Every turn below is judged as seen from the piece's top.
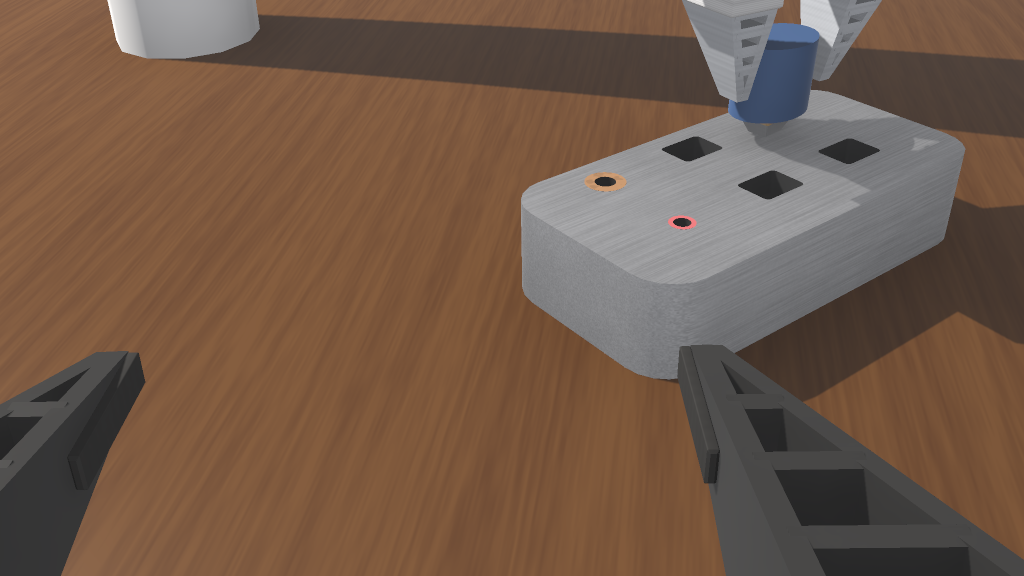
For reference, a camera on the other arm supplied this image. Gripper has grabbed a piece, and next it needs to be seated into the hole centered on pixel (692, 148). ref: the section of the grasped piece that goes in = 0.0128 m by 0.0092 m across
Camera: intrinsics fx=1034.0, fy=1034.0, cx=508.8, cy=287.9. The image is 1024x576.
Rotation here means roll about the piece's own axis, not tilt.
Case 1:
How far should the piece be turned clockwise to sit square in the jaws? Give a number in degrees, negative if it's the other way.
12
